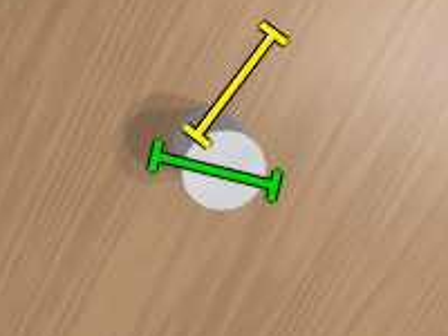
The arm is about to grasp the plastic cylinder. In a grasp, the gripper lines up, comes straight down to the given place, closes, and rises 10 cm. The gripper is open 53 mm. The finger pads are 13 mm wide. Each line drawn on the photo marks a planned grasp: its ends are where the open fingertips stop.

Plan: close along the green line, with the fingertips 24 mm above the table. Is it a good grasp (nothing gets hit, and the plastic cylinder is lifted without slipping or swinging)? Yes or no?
Yes
